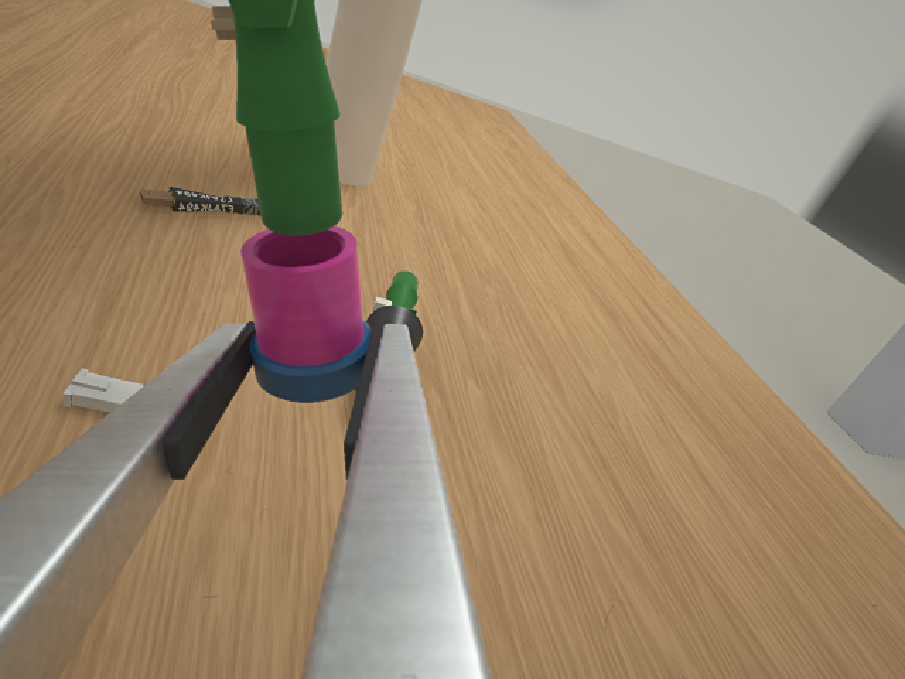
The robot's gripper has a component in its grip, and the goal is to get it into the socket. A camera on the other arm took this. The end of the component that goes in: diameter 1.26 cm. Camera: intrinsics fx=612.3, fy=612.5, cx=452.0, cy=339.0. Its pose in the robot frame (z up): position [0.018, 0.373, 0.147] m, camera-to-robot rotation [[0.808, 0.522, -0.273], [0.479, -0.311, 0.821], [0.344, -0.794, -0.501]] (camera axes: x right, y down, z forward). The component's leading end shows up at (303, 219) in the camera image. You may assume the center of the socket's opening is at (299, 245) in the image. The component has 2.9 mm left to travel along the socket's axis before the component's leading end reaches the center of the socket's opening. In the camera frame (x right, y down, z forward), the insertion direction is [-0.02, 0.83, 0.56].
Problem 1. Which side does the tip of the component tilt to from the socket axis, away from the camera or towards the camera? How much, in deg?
0 deg

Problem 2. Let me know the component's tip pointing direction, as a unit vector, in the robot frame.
[0.27, 0.20, -0.94]

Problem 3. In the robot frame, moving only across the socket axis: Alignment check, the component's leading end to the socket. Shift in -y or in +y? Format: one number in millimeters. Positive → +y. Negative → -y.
-3.1

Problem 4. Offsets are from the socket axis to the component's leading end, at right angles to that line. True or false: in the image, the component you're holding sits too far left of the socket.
False

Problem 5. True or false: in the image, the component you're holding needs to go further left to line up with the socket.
True

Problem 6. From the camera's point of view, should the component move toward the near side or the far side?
Toward the near side.

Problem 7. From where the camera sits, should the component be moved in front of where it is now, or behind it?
in front

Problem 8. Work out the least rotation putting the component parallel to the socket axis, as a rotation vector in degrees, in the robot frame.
[0, 0, 0]

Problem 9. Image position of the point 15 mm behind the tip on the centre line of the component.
(289, 122)

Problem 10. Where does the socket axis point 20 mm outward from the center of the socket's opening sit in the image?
(282, 113)

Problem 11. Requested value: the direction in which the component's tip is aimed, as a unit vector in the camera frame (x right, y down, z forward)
[-0.01, 0.82, 0.57]

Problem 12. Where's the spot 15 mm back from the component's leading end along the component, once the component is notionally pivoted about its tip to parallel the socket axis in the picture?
(290, 122)

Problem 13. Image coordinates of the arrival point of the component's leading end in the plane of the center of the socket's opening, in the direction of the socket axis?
(305, 236)
